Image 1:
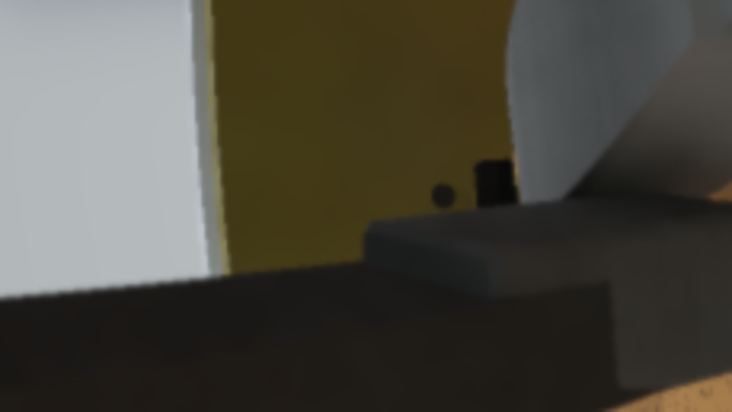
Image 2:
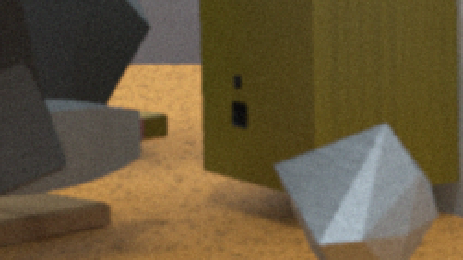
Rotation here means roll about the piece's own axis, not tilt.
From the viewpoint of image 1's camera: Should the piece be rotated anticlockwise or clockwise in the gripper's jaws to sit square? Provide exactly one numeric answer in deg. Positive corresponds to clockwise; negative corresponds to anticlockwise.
0
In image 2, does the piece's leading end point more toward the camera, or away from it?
away
